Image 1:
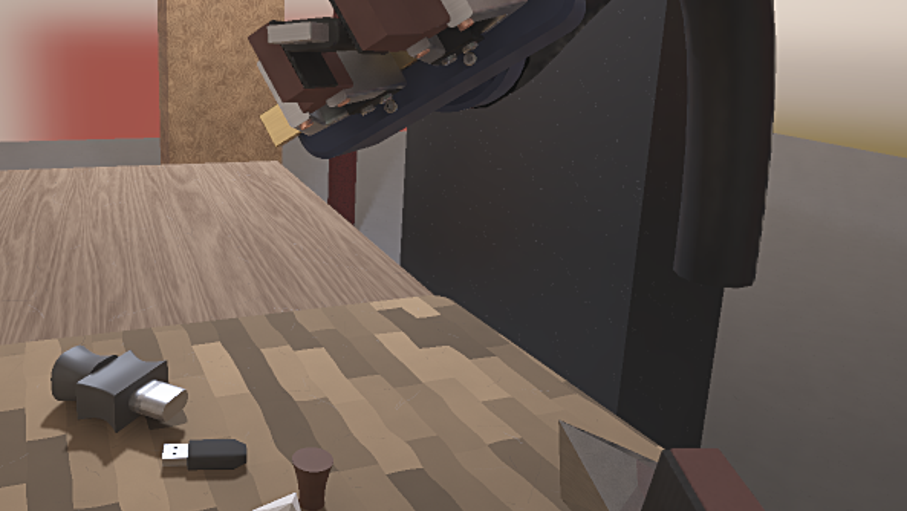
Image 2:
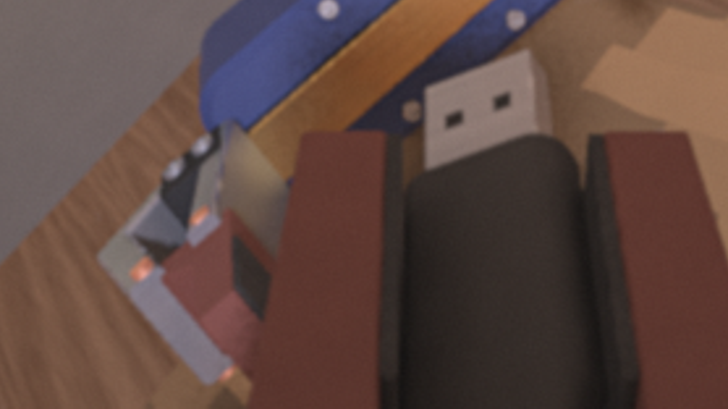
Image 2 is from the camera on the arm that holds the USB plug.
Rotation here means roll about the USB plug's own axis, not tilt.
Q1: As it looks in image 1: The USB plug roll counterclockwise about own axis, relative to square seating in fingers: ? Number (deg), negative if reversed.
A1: -28
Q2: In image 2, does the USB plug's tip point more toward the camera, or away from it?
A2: Away
